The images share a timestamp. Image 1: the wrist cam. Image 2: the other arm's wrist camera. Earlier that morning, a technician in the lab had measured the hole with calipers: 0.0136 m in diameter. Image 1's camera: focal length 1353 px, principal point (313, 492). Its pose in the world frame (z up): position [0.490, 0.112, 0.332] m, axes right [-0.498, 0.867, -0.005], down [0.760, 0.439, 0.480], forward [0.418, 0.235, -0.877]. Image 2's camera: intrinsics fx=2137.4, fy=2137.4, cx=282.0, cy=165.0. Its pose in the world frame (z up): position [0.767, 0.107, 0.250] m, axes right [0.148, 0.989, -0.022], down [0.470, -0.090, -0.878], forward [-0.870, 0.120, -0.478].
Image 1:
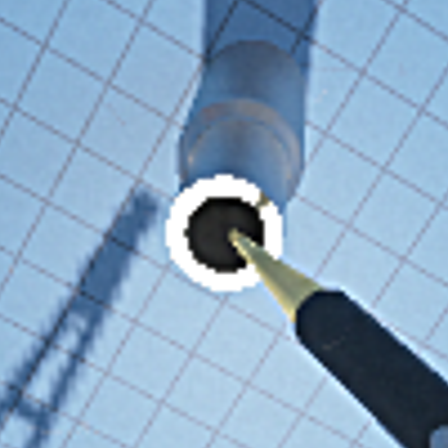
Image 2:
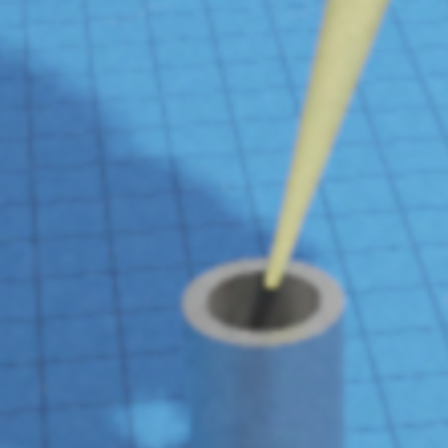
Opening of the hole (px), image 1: (225, 234)
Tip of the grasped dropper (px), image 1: (234, 235)
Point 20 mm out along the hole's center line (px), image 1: (217, 276)
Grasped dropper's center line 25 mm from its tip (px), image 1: (288, 286)
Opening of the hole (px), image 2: (263, 300)
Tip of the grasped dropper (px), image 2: (271, 284)
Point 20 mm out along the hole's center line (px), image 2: (258, 149)
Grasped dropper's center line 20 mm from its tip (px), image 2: (319, 124)
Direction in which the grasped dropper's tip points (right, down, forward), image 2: [-0.28, 0.93, 0.25]
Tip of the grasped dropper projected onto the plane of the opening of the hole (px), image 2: (271, 295)
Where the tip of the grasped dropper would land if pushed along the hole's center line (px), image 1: (234, 232)

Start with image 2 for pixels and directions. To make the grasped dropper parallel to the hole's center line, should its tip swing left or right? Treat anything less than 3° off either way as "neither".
Right

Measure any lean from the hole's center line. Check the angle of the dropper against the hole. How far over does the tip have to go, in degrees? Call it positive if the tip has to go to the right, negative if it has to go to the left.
+17.6°

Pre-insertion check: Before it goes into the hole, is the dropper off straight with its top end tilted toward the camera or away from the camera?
Its top end is tilted 13.2° away from the camera.

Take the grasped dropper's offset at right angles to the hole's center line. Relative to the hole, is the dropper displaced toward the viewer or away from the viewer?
Away from the viewer

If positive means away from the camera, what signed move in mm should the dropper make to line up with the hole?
-1 mm

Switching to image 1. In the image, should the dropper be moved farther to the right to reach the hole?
No

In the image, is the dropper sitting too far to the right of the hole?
Yes
